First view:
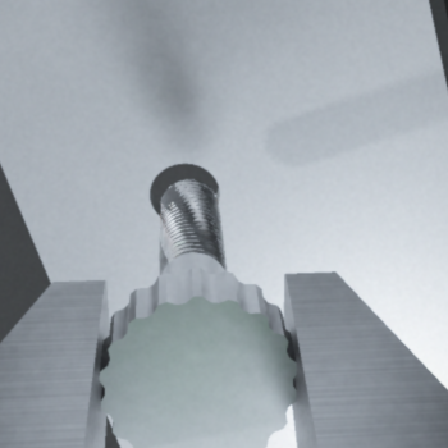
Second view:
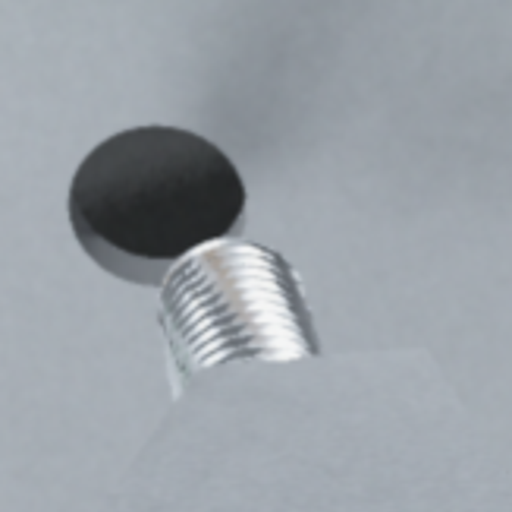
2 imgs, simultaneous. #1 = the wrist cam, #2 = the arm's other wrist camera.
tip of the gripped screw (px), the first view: (189, 206)
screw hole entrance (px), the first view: (184, 194)
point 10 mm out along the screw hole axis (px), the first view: (185, 242)
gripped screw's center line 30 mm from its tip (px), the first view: (197, 349)
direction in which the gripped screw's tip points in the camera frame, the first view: [-0.11, -0.34, 0.93]
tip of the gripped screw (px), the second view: (230, 301)
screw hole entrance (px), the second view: (157, 207)
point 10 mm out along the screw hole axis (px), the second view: (148, 317)
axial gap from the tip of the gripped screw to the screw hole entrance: 8.3 mm
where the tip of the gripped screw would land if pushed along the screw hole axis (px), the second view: (233, 212)
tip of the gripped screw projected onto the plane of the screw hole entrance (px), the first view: (188, 168)
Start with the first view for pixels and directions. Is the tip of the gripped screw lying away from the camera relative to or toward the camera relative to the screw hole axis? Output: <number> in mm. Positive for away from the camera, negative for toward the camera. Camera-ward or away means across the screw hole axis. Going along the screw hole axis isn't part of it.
-3.1
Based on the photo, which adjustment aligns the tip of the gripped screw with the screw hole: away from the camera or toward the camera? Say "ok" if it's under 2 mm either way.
away
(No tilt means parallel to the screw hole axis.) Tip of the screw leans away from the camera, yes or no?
Yes
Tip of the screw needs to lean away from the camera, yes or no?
No
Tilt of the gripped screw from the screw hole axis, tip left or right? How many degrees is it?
left, 1°
